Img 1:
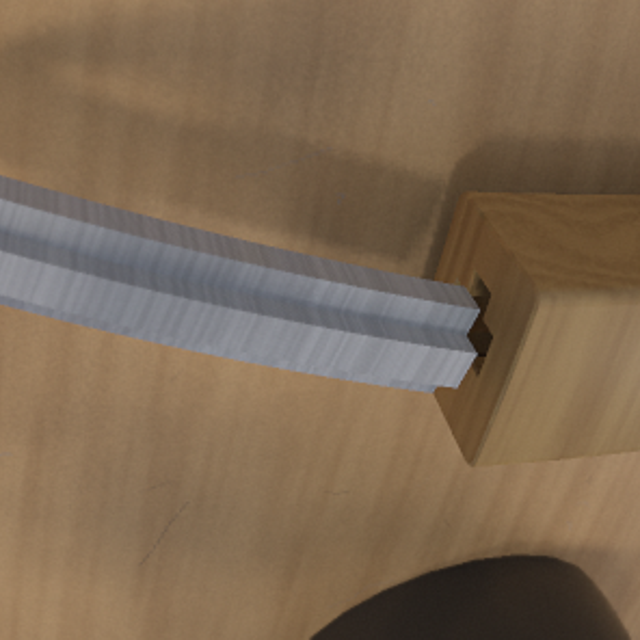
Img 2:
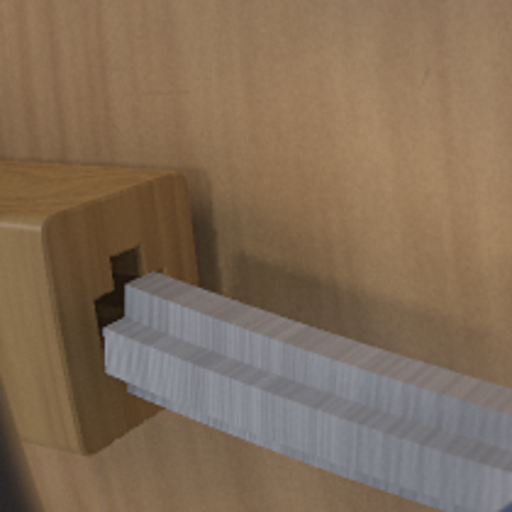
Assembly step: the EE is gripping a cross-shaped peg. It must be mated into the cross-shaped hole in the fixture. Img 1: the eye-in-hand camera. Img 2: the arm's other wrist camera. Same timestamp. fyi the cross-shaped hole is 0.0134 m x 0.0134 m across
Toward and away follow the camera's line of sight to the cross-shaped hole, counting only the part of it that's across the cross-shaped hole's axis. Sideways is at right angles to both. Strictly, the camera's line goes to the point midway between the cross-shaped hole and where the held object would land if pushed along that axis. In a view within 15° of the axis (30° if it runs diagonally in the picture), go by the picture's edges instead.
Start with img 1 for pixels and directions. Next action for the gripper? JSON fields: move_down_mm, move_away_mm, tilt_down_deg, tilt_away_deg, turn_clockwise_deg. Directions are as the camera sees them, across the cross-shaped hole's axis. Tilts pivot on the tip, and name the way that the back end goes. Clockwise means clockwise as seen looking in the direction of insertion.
{"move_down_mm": -1.8, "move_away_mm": 4.2, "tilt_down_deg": 8, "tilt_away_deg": 7, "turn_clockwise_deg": 0}
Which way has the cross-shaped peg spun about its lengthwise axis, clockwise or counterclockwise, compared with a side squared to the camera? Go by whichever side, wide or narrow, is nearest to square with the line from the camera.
clockwise
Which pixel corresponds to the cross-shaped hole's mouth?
x=467, y=326
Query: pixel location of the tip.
x=449, y=340
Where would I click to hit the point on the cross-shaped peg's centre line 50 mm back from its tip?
x=56, y=255
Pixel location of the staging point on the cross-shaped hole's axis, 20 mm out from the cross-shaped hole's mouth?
x=320, y=324
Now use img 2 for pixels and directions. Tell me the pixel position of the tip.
x=140, y=331
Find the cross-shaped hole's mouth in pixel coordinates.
x=135, y=308
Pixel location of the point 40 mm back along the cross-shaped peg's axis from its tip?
x=447, y=441
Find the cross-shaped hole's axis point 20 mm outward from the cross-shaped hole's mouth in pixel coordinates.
x=268, y=324
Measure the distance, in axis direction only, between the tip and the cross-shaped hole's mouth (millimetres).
4.4 mm
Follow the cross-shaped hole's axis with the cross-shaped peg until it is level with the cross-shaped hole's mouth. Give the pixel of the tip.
x=112, y=327
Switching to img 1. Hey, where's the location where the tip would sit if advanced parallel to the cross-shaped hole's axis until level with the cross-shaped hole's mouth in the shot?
x=481, y=340
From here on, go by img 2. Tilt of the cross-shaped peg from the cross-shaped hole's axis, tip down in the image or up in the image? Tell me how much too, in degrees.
up, 10°
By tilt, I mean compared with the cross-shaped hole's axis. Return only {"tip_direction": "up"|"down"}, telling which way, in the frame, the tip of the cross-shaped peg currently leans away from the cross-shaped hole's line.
{"tip_direction": "up"}
